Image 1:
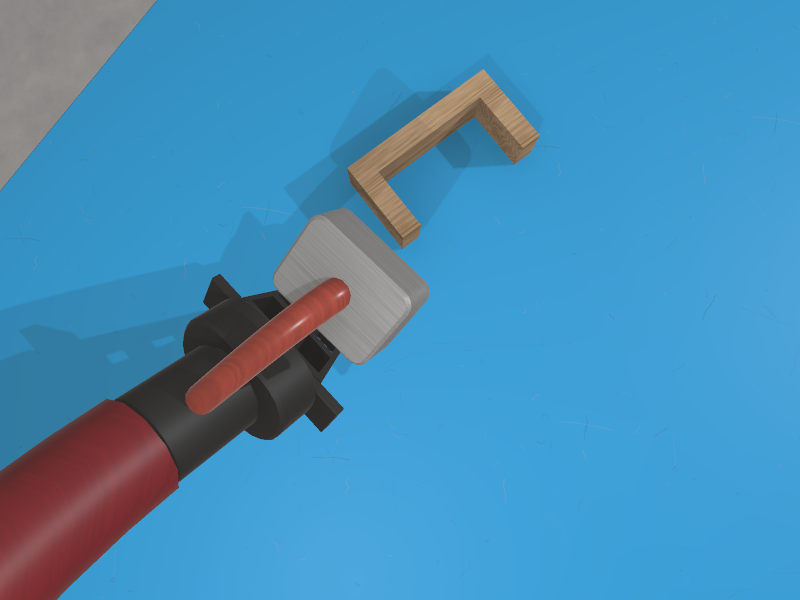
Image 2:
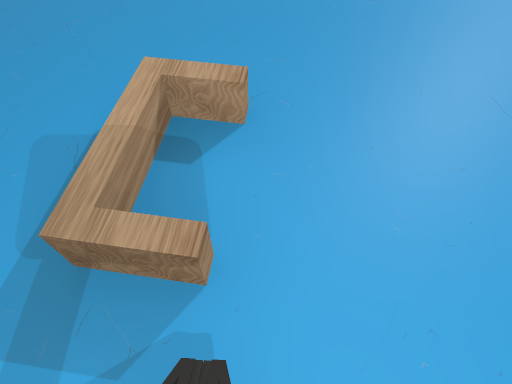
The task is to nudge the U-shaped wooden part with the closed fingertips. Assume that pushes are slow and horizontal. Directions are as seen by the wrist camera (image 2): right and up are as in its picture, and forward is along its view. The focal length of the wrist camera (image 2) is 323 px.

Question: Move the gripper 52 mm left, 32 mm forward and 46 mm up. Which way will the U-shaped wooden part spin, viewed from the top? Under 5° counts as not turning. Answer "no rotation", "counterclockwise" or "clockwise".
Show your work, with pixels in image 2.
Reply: The push goes from (203, 366) to (87, 209).
In image 2, it goes mostly up.
The center of mass is at (152, 152). Projected to the push's height, it's at (150, 145).
The push's line passes left of the center of mass.
Pushing up, left of the center of mass, turns it clockwise.
Answer: clockwise

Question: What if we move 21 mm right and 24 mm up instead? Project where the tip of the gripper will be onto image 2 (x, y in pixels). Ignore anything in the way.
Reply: (270, 289)
